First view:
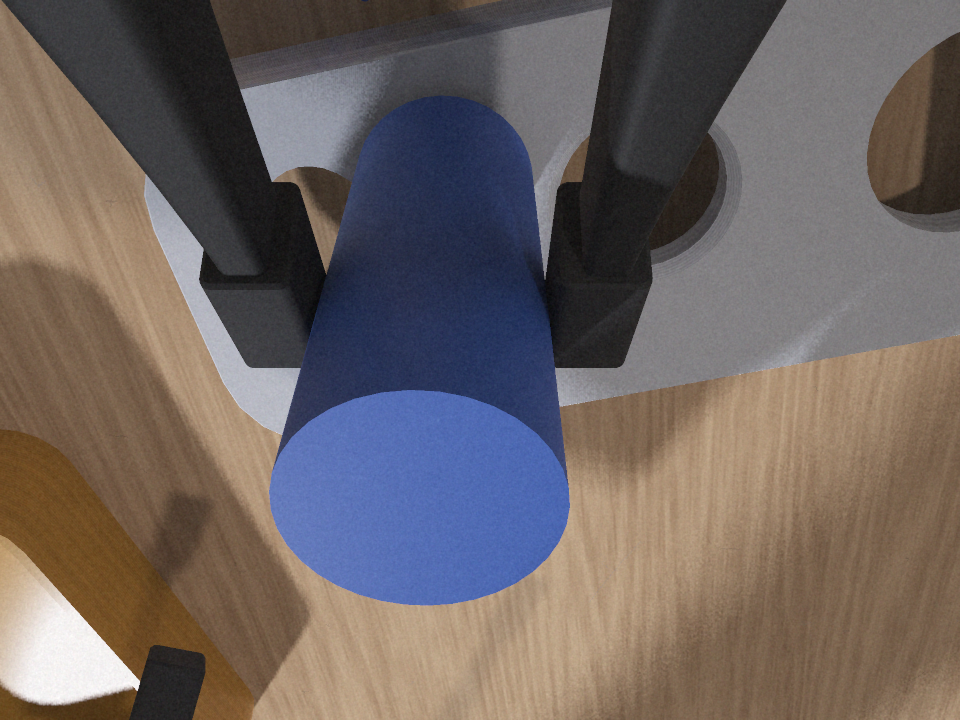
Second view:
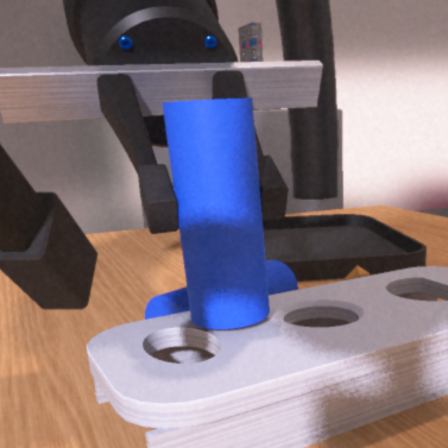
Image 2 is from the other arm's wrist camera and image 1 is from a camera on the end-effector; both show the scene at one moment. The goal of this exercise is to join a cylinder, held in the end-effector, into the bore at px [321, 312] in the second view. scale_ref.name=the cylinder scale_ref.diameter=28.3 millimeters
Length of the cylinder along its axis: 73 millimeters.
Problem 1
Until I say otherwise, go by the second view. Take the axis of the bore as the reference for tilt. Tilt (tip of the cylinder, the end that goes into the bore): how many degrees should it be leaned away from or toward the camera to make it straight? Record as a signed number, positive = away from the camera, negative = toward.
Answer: -1.5°
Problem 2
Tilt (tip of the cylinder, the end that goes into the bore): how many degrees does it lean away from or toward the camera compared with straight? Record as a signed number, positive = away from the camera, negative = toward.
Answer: 1.5°
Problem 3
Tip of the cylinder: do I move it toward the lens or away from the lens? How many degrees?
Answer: Toward the lens, 1.5°
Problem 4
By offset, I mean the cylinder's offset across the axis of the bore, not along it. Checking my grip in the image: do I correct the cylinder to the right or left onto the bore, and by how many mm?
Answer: Right, 33.3 mm
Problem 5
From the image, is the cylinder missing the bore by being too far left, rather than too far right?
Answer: Yes
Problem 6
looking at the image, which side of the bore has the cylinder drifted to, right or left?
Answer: left
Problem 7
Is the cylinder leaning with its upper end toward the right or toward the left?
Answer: Its upper end is leaning toward the left.
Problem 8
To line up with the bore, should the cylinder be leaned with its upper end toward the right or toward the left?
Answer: Its upper end should be leaned toward the right.
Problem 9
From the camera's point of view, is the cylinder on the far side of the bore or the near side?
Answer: The near side
